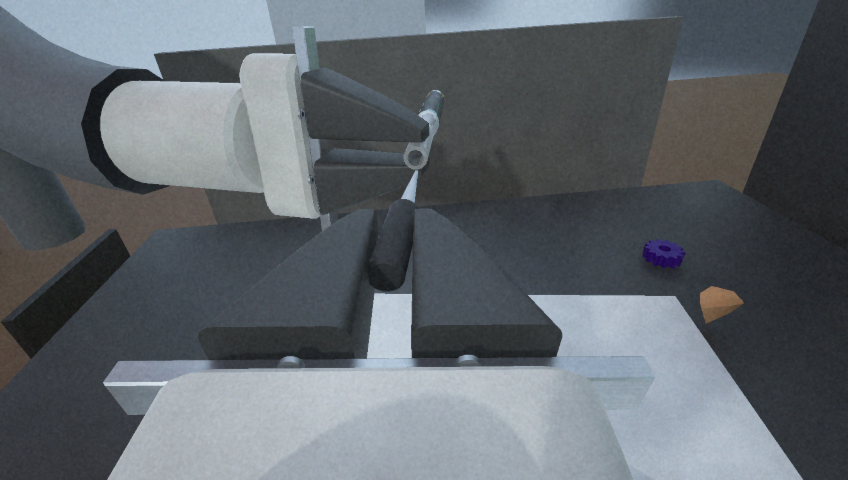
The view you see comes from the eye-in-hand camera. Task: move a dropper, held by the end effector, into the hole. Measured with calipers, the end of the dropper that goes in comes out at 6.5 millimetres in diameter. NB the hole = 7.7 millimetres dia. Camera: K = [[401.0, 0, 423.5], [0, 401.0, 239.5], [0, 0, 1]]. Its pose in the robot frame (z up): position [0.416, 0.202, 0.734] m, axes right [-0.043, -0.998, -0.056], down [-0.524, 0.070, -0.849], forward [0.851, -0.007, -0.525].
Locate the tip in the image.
(416, 171)

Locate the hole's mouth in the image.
(415, 158)

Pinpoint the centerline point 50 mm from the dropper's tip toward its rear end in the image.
(402, 219)

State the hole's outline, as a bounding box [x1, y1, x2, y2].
[407, 150, 423, 165]

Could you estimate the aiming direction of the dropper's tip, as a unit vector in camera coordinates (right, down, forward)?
[0.08, -0.48, 0.87]

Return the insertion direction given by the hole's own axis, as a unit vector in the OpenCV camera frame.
[0.08, -0.48, 0.87]

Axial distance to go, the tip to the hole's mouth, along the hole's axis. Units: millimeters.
9.3 mm

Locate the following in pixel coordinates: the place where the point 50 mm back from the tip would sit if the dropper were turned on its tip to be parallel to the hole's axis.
(402, 219)

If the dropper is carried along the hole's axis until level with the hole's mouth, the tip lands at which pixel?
(418, 165)

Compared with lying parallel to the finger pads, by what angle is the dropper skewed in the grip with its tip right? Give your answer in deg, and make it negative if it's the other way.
5

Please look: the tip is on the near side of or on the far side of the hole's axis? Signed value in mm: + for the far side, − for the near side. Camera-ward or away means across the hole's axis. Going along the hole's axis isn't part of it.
2.9

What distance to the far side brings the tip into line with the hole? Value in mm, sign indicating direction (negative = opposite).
-2.9

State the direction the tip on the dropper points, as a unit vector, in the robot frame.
[0.99, -0.12, -0.06]

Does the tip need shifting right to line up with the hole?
No

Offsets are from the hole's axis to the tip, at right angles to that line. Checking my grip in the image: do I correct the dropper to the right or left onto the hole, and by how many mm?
Left, 2.4 mm

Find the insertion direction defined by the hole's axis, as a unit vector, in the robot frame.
[0.99, -0.12, -0.06]

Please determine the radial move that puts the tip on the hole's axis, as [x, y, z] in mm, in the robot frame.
[0.3, 1.2, 3.5]

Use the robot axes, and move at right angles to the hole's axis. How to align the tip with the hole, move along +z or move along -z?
+z

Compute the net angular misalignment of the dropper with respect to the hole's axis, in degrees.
0°
